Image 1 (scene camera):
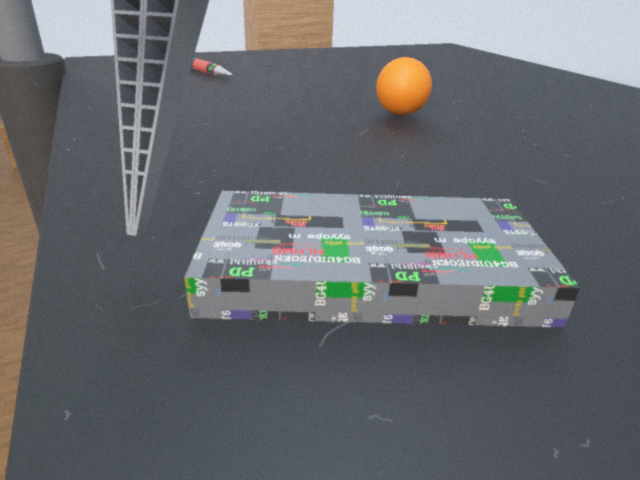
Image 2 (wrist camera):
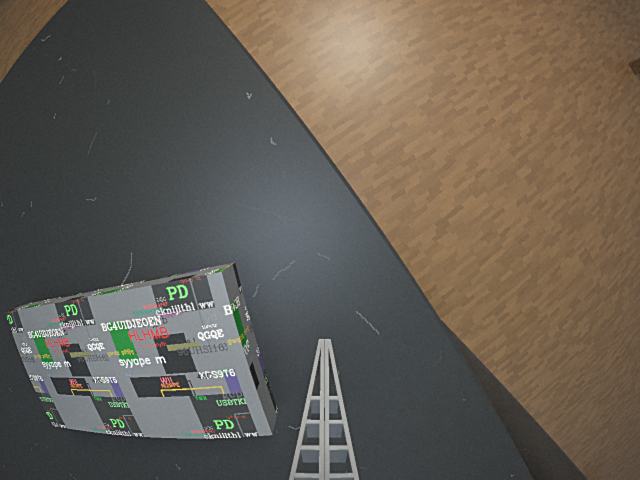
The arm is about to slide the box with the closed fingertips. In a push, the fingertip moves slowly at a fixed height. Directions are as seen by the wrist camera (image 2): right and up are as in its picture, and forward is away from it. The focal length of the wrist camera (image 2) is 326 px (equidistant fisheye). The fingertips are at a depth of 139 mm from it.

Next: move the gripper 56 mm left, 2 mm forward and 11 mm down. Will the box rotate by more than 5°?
No

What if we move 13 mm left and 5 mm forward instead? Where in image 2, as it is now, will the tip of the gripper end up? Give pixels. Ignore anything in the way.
(296, 340)

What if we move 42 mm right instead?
(417, 341)

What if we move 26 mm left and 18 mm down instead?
(268, 378)
